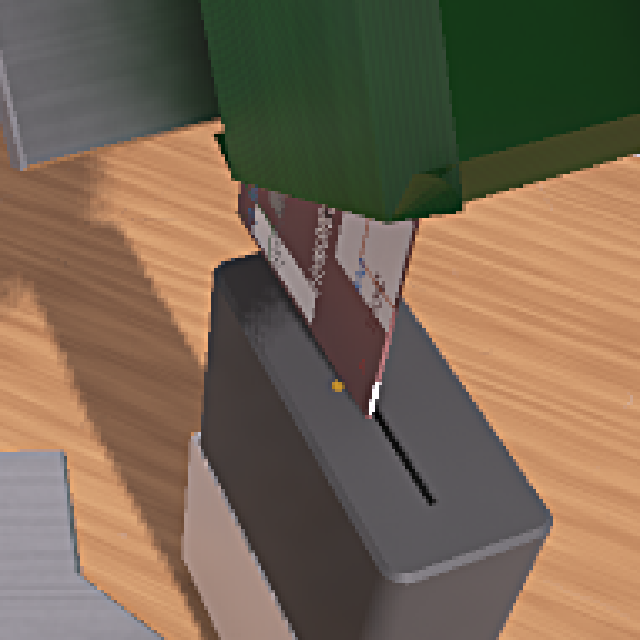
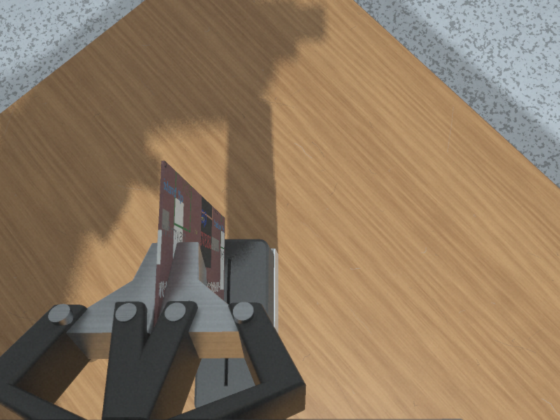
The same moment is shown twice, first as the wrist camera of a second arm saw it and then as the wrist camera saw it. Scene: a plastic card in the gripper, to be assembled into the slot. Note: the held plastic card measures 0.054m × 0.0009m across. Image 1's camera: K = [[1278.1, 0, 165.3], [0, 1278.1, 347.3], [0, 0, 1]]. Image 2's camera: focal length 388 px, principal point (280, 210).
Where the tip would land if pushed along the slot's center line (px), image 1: (299, 310)
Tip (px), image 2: (223, 277)
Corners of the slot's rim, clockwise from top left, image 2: (227, 260), (230, 260), (227, 383), (224, 383)
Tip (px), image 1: (299, 309)
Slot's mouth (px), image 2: (227, 320)
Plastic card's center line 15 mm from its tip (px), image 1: (308, 252)
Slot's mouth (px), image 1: (356, 380)
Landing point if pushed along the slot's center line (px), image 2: (223, 277)
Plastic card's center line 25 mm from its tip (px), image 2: (211, 276)
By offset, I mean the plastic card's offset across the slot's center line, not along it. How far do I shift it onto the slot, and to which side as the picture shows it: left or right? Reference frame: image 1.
12.5 mm to the right
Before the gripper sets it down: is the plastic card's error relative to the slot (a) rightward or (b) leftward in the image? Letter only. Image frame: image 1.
b
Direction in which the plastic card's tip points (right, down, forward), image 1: [-0.03, 0.64, 0.76]
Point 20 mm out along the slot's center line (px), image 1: (374, 304)
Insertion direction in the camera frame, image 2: [0.03, 0.19, 0.98]
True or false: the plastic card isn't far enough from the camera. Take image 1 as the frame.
False
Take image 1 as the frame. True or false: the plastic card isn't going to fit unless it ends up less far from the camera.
True
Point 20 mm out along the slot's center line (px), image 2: (219, 324)
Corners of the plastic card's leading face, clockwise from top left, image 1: (239, 219), (243, 218), (367, 412), (362, 413)
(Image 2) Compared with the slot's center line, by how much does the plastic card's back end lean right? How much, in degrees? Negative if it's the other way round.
0
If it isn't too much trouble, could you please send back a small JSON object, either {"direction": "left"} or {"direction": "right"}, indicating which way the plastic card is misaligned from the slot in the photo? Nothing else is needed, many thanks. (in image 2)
{"direction": "left"}
